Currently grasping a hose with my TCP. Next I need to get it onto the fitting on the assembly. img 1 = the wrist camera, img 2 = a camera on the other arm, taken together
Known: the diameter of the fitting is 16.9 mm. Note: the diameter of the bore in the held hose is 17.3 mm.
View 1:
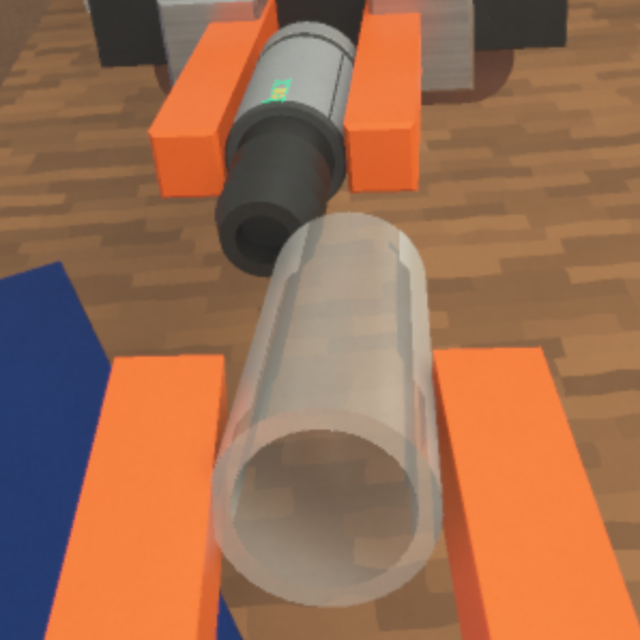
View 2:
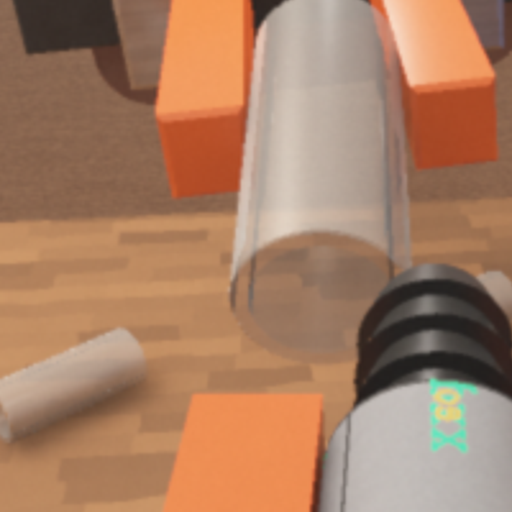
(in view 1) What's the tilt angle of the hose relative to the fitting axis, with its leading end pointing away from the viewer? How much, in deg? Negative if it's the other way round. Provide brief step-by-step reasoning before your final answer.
If it were straight, the hose would be seen about 34° from end-on
It's seen about 23° from end-on
Its rear end leans 34 - 23 = 11° toward the viewer, so its leading end points away from the viewer
=> 11

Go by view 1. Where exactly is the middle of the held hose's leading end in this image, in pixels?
(349, 283)

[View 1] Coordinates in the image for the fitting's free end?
(263, 240)

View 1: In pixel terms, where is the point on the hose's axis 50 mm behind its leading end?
(327, 484)

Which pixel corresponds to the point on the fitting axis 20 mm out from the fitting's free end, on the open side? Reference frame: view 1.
(241, 318)

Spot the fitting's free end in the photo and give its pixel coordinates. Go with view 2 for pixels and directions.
(434, 314)

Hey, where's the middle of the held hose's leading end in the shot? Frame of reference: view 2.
(321, 302)

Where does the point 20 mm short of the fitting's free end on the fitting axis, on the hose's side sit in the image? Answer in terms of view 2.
(432, 227)

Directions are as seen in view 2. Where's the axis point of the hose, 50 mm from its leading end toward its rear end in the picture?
(327, 71)

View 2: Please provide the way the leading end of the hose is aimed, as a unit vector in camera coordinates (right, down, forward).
[0.04, 0.68, -0.73]

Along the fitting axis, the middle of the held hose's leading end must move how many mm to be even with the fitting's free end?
7.4 mm

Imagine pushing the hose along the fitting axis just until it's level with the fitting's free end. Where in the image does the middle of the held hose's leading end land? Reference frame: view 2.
(317, 337)

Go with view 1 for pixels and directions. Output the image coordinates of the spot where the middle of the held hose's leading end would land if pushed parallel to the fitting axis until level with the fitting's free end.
(352, 256)
